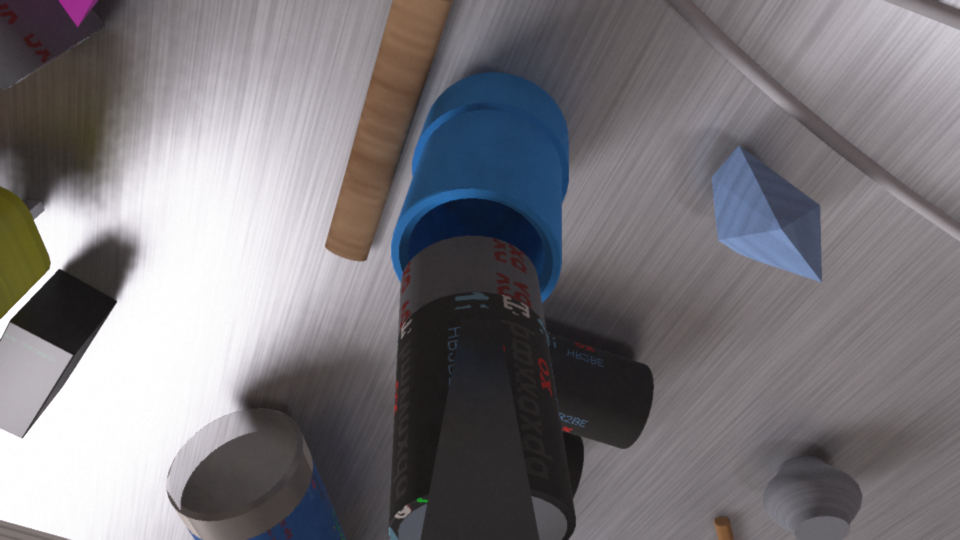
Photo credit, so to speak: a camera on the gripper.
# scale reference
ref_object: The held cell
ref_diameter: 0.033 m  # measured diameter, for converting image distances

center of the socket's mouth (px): (475, 261)
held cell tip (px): (469, 286)
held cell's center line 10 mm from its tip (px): (471, 317)
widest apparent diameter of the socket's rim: 138 px
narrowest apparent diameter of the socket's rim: 109 px
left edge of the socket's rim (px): (407, 249)
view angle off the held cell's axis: 45°
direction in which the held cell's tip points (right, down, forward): [-0.05, -0.69, 0.72]
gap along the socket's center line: 5.3 mm
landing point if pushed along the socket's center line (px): (471, 273)

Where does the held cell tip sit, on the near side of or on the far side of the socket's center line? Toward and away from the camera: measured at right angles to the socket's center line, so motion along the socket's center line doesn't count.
far side

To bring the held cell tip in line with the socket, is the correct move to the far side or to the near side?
near side

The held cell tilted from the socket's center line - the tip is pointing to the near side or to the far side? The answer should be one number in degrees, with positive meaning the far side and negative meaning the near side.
-5

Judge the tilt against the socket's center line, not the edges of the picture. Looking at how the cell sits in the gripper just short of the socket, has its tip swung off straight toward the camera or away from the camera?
Its tip has swung 5° toward the camera.
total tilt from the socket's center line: 10°
